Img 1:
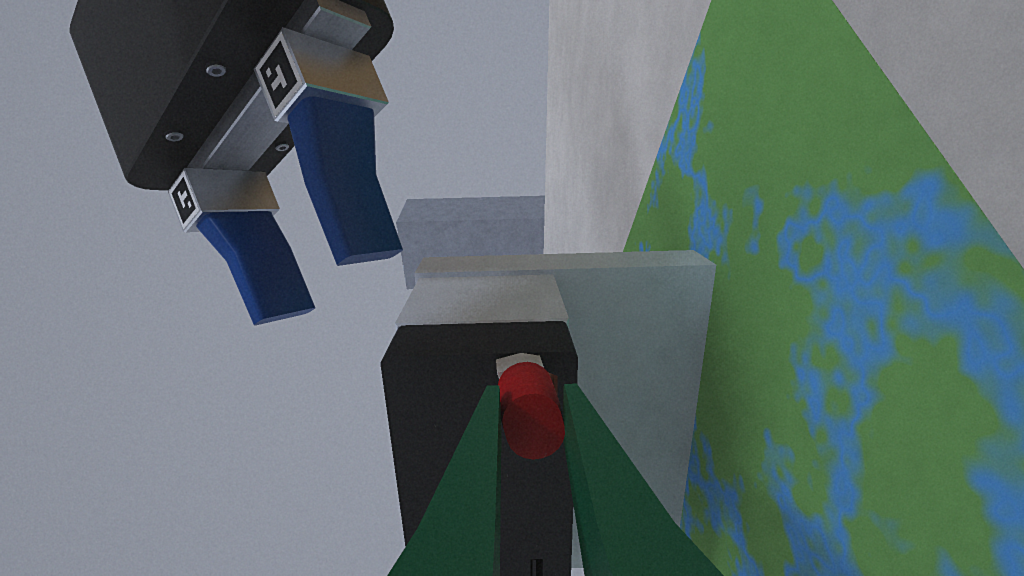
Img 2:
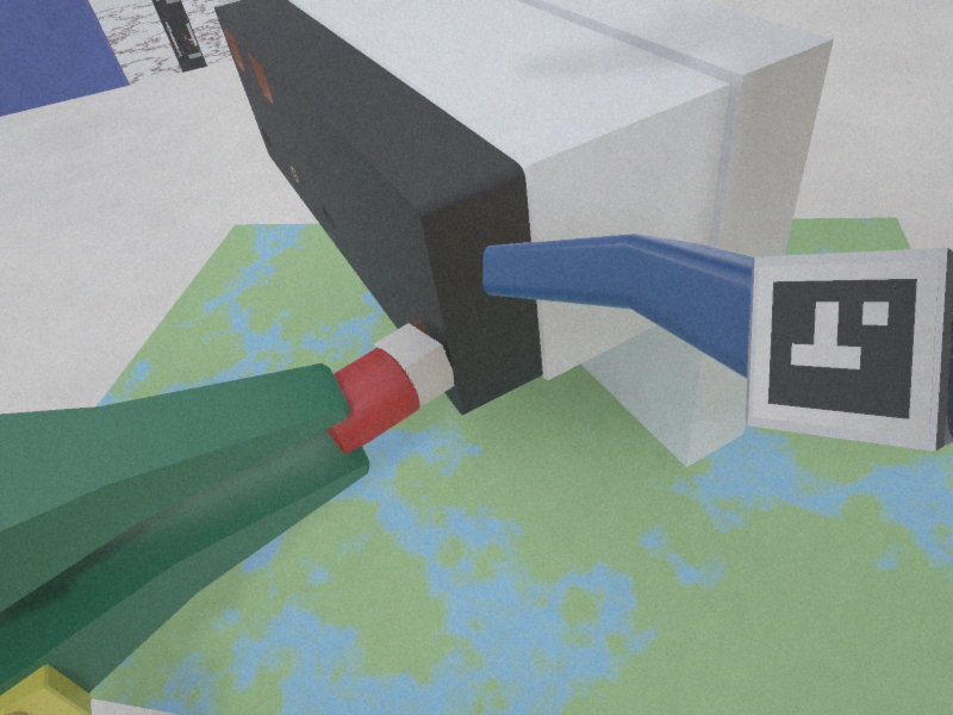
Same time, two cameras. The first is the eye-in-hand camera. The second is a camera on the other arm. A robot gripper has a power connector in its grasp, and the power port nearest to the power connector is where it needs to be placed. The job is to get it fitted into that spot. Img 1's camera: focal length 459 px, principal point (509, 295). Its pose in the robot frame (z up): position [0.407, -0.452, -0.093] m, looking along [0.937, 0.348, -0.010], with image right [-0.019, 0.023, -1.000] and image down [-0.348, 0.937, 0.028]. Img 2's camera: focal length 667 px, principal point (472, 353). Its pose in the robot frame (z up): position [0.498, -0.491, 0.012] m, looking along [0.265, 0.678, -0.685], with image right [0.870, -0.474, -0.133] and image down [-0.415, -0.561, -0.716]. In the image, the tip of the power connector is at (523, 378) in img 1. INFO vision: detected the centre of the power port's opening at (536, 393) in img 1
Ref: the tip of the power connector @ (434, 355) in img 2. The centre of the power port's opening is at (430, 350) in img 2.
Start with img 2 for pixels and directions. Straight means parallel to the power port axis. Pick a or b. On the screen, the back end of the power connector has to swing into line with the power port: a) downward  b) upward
b
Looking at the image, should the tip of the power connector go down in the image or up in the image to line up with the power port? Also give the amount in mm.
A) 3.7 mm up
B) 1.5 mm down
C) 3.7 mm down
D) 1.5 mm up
D
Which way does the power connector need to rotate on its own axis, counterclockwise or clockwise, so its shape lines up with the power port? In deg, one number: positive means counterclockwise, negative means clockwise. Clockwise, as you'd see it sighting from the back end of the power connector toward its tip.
-13
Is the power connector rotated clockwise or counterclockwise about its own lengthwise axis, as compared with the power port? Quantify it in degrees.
Counterclockwise, 13°
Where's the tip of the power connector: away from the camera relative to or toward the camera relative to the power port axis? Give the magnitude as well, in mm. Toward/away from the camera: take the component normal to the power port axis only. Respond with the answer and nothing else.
Toward, 7.3 mm
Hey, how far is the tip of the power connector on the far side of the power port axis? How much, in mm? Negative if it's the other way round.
-7.3
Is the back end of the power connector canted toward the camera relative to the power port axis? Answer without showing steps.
Yes
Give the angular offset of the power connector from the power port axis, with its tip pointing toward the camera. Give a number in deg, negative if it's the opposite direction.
-4
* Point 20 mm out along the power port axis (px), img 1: (541, 432)
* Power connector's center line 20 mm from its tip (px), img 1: (529, 407)
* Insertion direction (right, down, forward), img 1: [-0.02, -0.35, 0.94]
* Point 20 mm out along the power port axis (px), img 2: (358, 384)
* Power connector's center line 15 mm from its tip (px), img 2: (382, 387)
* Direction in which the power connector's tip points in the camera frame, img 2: [0.80, -0.51, 0.32]
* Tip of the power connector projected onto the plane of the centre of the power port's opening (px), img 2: (438, 353)
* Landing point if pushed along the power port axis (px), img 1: (523, 376)
